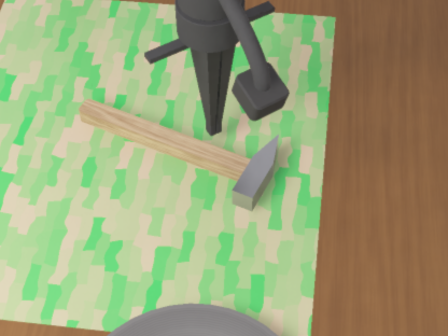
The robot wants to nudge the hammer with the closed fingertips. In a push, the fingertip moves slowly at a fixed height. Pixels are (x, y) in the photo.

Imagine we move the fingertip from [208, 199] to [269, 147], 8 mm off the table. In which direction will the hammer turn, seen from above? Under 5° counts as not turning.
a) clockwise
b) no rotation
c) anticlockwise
a
